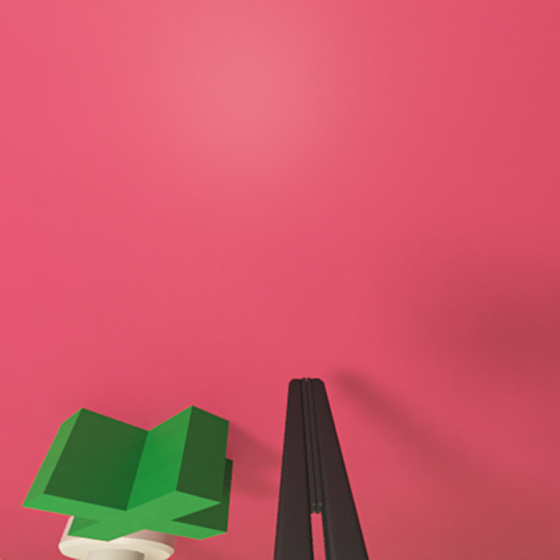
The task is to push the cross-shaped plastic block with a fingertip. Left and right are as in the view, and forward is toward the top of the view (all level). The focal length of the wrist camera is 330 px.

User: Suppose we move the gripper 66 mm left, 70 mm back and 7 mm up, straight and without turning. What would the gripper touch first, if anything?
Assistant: The cross-shaped plastic block
